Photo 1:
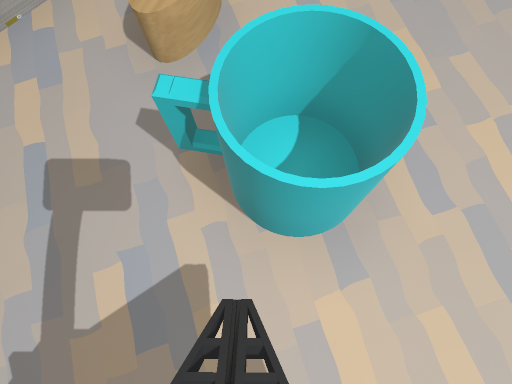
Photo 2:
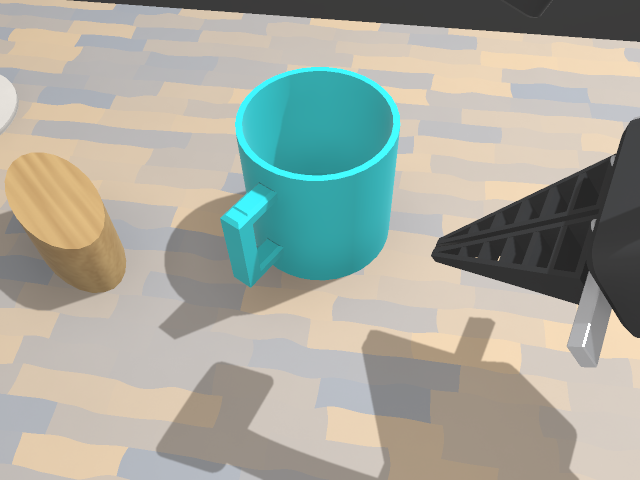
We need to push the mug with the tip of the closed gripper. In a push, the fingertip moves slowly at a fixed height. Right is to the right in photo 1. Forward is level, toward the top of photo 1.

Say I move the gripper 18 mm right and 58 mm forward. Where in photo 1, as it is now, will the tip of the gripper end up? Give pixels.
(280, 163)

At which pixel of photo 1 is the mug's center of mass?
(290, 143)

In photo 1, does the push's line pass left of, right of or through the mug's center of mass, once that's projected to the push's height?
Through it

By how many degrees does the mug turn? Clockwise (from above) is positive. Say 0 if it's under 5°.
0
